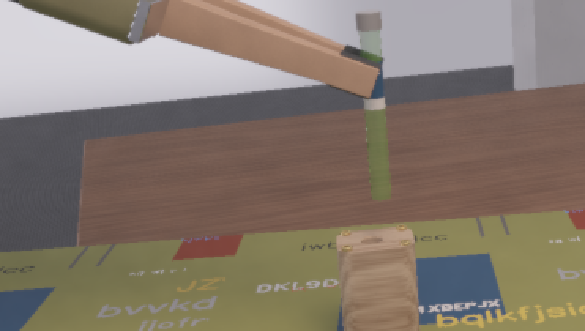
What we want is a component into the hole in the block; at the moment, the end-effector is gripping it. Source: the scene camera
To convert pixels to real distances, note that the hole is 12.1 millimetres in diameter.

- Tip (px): (381, 197)
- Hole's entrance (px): (371, 239)
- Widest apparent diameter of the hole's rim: 21 px
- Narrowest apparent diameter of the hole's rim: 7 px
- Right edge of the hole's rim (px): (382, 239)
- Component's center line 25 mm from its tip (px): (378, 155)
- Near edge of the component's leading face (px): (381, 200)
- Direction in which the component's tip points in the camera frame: [0.04, 0.97, 0.23]
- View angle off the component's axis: 73.3°
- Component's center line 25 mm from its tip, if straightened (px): (378, 155)
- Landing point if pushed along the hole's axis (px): (384, 237)
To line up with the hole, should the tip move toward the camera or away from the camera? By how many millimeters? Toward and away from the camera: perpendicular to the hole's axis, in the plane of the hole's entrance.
Hard to tell from this view: somewhere between 9 mm toward and 3 mm away. A closer look or another angle would help.
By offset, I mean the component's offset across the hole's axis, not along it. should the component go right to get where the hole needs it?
no
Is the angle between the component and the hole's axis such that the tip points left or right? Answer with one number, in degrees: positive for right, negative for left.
0.1
